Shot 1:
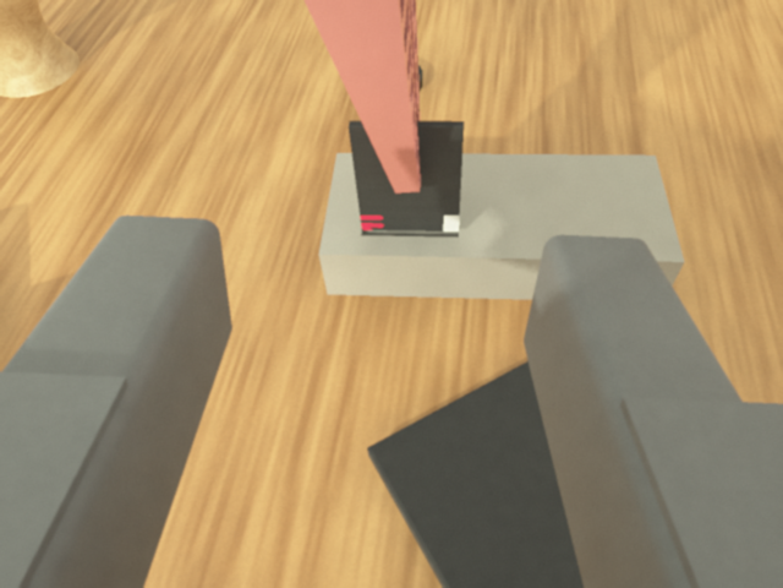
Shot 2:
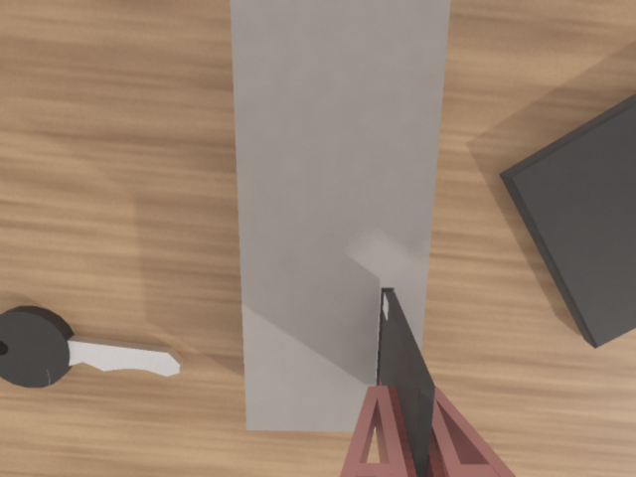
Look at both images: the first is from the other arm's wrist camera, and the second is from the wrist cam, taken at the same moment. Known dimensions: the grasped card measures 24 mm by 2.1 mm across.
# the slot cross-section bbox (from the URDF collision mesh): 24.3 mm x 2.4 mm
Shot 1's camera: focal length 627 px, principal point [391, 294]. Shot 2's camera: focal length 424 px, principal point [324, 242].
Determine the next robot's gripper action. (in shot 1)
It's lined up and straight, so push it straight in.
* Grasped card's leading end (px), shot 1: [410, 228]
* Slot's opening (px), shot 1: [410, 232]
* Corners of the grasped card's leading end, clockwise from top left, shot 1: [362, 224], [458, 225], [458, 232], [361, 230]
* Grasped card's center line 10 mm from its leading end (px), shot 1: [409, 199]
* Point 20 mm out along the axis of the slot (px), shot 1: [407, 171]
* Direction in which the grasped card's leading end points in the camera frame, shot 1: [0.05, 0.60, 0.80]
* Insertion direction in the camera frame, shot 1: [0.05, 0.60, 0.80]
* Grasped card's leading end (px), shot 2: [386, 346]
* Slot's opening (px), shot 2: [384, 342]
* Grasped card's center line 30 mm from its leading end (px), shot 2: [417, 455]
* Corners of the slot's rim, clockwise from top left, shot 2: [381, 288], [393, 288], [386, 393], [375, 393]
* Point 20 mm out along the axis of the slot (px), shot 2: [400, 402]
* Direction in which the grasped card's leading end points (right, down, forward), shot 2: [0.00, -0.27, 0.96]
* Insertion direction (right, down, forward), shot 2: [0.00, -0.26, 0.96]
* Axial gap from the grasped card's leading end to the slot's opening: 1.6 mm
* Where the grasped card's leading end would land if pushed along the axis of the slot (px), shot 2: [384, 342]
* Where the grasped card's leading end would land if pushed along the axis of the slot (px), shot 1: [410, 232]
